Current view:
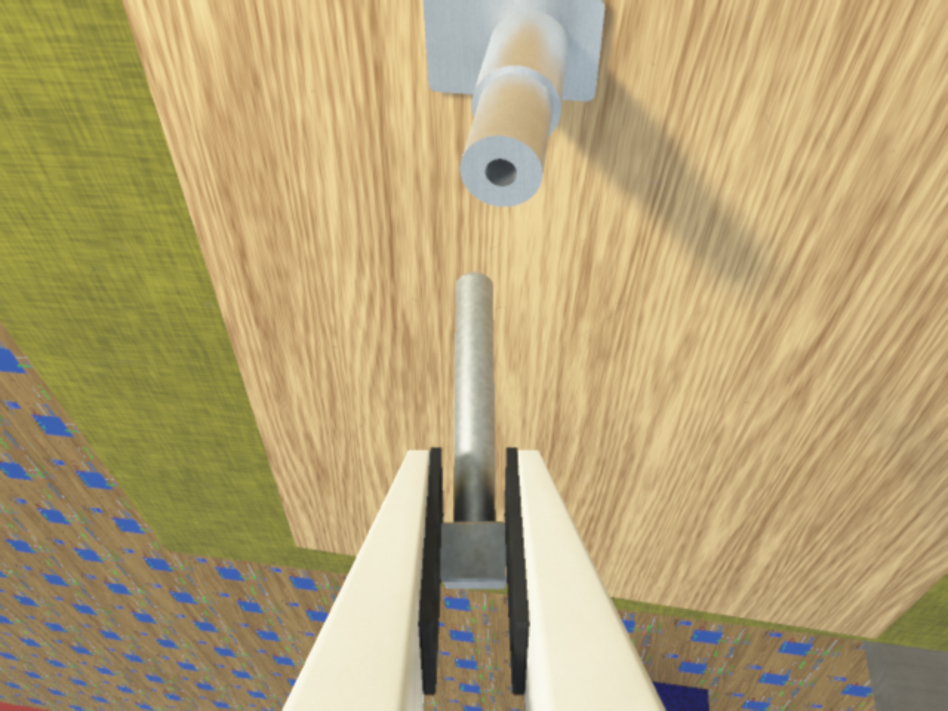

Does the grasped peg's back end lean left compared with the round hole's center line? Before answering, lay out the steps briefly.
Tip at (474, 277)
50 mm back along its center line: (474, 520)
If it were straight, that would be at (426, 481)
The difference has a component of 58.1 px right
At about 5.82 px/mm, that's 58.1 / 5.82 = 10.0 mm
Its back end leans asin(10.0 / 50) = 12° that way, so its tip points left
Answer: no
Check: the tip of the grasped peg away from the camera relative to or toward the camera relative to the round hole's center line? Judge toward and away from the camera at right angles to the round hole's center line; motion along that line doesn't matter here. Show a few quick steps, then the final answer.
Tip at (474, 277), round hole at (501, 172)
Gap along the axis ≈ 41.5 mm
Pushed straight in, it lands at (500, 164)
Its miss has a component of 7.6 px toward the camera
Scale that way ≈ 3.47 px/mm
Offset = 7.6 / 3.47 = 2.2 mm
Answer: toward
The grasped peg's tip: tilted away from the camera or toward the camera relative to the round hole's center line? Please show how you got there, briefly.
If it were straight, the grasped peg would be seen about 43° from end-on
It's seen about 60° from end-on
Its back end leans 60 - 43 = 17° away from the camera, so its tip points toward the camera
Answer: toward
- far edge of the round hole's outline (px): (498, 185)
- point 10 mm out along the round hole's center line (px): (495, 196)
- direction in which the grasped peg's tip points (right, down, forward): [0.00, -0.92, 0.40]
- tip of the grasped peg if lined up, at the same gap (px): (474, 285)
